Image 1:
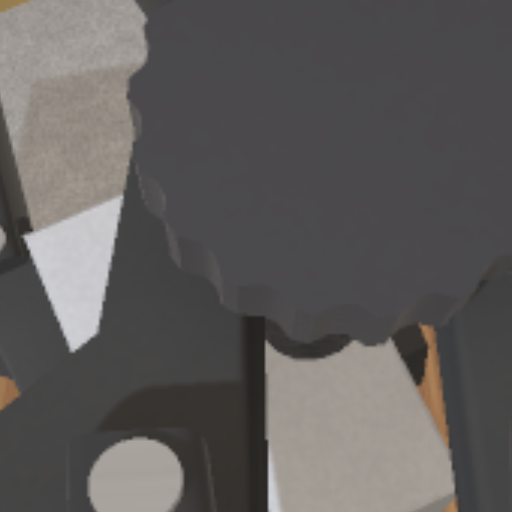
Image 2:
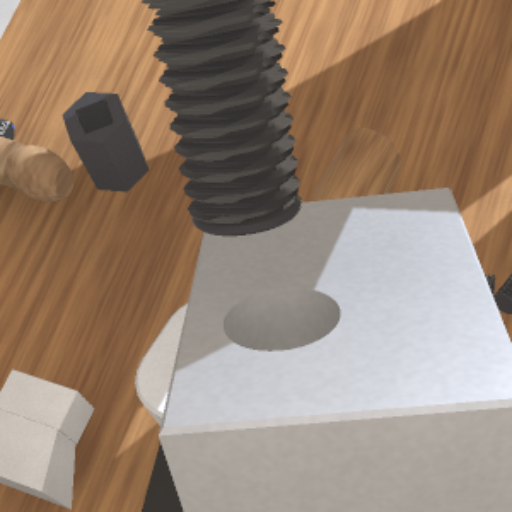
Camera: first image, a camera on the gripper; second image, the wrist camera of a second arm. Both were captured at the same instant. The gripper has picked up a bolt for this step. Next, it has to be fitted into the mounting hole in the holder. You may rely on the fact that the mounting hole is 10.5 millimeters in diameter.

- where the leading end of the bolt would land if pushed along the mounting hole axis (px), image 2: (258, 287)
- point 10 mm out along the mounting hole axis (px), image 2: (265, 202)
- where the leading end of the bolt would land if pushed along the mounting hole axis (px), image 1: (306, 328)
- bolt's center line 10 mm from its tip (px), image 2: (225, 82)
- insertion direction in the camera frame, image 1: [0.03, 0.34, 0.94]
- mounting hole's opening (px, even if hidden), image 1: (259, 285)

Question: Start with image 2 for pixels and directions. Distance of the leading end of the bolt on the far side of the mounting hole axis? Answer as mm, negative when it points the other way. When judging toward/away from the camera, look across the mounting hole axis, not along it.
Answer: 6.0
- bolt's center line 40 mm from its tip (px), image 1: (346, 129)
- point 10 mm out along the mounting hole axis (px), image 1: (256, 249)

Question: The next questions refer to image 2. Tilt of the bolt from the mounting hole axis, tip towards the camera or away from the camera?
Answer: towards
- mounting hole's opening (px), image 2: (281, 317)
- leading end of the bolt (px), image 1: (308, 307)
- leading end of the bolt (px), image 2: (247, 215)

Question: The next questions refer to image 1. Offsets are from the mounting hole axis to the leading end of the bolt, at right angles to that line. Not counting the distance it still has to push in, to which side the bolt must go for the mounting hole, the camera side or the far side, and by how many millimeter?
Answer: To the far side, 4.3 mm.

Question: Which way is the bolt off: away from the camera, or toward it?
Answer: toward
